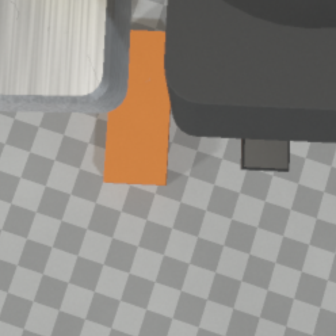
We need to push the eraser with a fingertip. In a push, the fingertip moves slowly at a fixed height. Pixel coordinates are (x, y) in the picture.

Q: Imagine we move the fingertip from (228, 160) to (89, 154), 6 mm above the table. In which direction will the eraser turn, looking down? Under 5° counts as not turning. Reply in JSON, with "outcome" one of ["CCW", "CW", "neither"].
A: {"outcome": "CW"}
